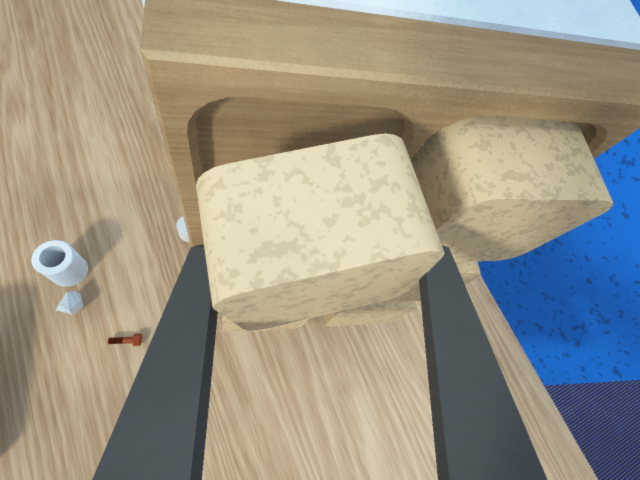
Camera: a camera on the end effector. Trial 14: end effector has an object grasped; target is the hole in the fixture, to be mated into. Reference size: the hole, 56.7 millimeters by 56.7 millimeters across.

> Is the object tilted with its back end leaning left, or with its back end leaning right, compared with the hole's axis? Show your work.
Leading end at (305, 200)
20 mm back along its center line: (321, 268)
If it were straight, that would be at (311, 268)
The difference has a component of 10.2 px right
At about 3.88 px/mm, that's 10.2 / 3.88 = 2.6 mm
Its back end leans asin(2.6 / 20) = 7° that way, so its leading end points left
Answer: right
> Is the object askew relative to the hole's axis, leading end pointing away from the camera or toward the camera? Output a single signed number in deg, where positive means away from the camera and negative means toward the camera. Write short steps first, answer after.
Leading end at (305, 200)
20 mm back along its center line: (321, 268)
If it were straight, that would be at (311, 268)
The difference has a component of 0.8 px away from the camera
At about 1.19 px/mm, that's 0.8 / 1.19 = 0.7 mm
Its back end leans asin(0.7 / 20) = 2° that way, so its leading end points toward the camera
Answer: -2
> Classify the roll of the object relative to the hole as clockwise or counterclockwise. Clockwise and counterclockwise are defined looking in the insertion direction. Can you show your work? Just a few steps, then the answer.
Across its leading end, its midline runs from (215, 218) to (391, 182)
Matched to the hole, that would run from (212, 210) to (386, 191)
So it's rolled about 12° counterclockwise
Answer: counterclockwise
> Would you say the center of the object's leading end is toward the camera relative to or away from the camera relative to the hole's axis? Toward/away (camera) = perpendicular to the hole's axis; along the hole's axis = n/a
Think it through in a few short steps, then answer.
Leading end at (305, 200), hole at (296, 172)
Gap along the axis ≈ 13.8 mm
Pushed straight in, it lands at (301, 158)
Its miss has a component of 14.1 px toward the camera
Scale that way ≈ 1.88 px/mm
Offset = 14.1 / 1.88 = 7.5 mm
Answer: toward
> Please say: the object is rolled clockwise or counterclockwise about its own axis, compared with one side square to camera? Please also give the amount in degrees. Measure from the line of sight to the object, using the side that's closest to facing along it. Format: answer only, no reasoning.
4° clockwise
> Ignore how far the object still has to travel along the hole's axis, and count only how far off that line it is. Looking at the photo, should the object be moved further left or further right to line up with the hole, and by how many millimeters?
Further left, 1.7 mm
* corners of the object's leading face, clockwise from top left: (185, 171), (411, 127), (378, 217), (234, 248)
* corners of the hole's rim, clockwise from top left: (190, 99), (421, 116), (356, 214), (206, 213)
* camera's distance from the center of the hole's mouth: 11.9 cm
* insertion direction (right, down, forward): [-0.10, -0.92, 0.38]
